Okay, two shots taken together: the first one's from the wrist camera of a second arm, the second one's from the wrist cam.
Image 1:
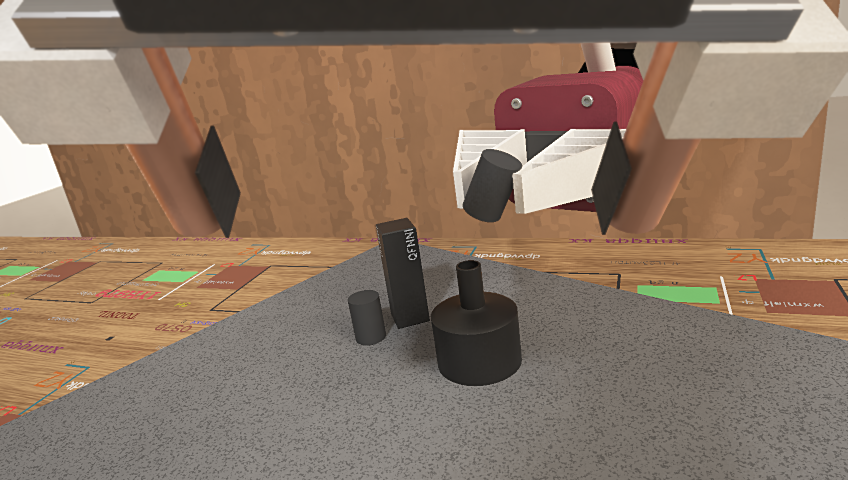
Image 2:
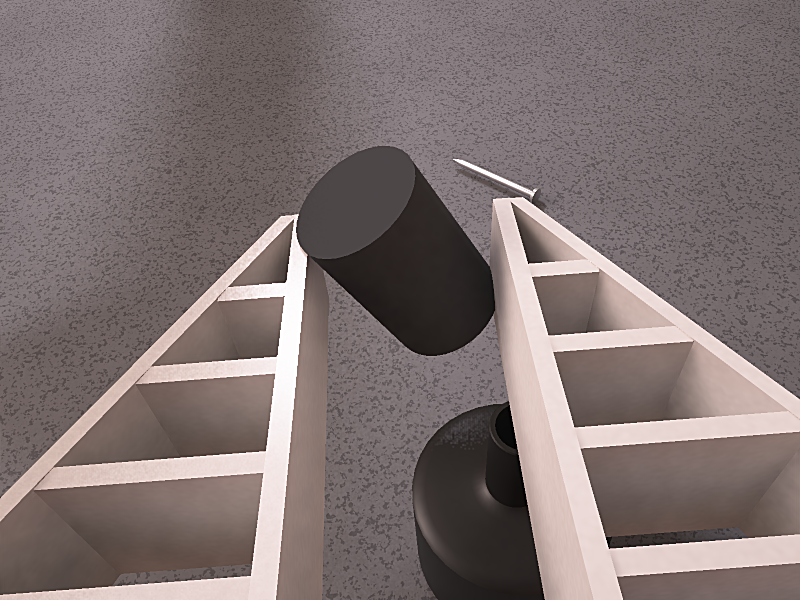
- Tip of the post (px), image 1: (468, 265)
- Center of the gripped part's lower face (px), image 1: (481, 211)
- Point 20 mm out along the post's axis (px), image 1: (463, 221)
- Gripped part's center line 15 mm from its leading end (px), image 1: (494, 178)
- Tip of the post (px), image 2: (522, 426)
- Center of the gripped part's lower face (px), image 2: (445, 305)
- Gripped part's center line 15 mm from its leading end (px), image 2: (391, 243)
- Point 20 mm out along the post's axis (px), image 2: (533, 353)
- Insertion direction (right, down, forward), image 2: [0.05, 0.67, 0.74]
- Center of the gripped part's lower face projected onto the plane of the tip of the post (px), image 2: (447, 410)
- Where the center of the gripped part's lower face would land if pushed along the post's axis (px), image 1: (487, 272)
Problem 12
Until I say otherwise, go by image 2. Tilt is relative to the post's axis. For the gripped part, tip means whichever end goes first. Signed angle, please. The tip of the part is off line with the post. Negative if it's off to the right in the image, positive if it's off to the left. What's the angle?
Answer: -25°
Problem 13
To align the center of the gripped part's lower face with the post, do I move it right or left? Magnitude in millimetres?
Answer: 12.6 mm right
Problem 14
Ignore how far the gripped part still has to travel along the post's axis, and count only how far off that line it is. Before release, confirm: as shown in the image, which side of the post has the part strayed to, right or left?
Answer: Left
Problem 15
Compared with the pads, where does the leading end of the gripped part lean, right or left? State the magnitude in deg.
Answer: 26° right
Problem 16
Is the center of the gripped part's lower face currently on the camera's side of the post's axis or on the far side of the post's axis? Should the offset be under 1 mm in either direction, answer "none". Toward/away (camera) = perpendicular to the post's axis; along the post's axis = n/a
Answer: Far side
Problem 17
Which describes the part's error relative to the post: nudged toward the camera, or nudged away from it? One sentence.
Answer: It's nudged away from the camera.
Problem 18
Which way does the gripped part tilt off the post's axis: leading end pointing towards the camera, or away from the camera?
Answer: Away
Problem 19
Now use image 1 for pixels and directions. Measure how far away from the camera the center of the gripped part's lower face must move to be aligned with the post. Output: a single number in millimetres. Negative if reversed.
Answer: +10.0
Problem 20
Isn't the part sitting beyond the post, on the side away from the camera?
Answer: No
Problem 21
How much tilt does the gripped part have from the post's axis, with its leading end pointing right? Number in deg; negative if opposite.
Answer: -24
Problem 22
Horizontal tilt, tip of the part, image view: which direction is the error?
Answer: Left
